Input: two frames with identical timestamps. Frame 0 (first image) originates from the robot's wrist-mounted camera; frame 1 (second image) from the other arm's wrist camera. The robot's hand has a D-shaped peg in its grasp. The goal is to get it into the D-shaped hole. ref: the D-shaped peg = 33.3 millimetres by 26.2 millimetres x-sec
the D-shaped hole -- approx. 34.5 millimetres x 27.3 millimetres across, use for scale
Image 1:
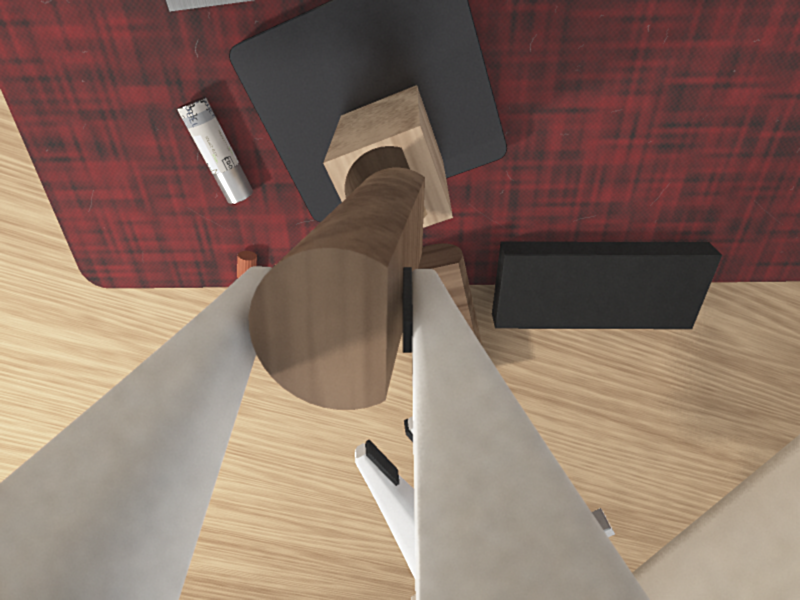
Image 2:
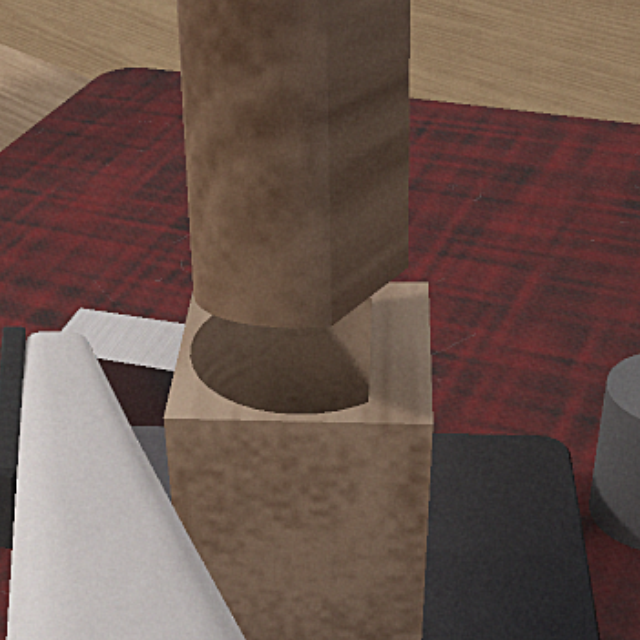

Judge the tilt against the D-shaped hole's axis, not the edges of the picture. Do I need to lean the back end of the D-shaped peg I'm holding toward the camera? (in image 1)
No.

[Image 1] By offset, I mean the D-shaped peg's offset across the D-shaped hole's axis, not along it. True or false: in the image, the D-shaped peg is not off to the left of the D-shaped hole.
True

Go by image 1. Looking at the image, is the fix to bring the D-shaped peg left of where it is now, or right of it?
The fix is to bring it left.

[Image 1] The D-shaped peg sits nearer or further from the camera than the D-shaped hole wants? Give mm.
Further, 3.4 mm.

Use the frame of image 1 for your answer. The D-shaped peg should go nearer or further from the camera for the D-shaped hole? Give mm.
Nearer, 3.4 mm.

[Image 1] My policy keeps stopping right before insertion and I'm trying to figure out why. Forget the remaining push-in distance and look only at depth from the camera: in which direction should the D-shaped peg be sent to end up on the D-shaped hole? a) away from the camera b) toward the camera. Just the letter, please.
b

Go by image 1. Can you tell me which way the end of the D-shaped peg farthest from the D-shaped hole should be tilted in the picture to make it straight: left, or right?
Right

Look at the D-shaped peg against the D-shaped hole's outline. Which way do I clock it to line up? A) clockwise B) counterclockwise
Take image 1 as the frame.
B

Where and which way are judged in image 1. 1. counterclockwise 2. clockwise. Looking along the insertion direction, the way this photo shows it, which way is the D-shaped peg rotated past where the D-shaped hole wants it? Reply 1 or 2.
2
